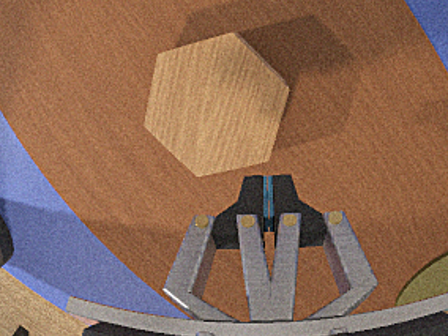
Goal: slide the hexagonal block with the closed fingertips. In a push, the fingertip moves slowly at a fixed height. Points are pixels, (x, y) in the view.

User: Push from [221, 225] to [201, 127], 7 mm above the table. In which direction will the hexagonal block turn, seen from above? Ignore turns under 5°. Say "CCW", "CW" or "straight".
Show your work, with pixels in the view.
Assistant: In the view, it goes mostly up.
The center of mass is at [216, 103].
The push's line passes left of the center of mass.
Pushing up, left of the center of mass, turns it clockwise.
Answer: CW
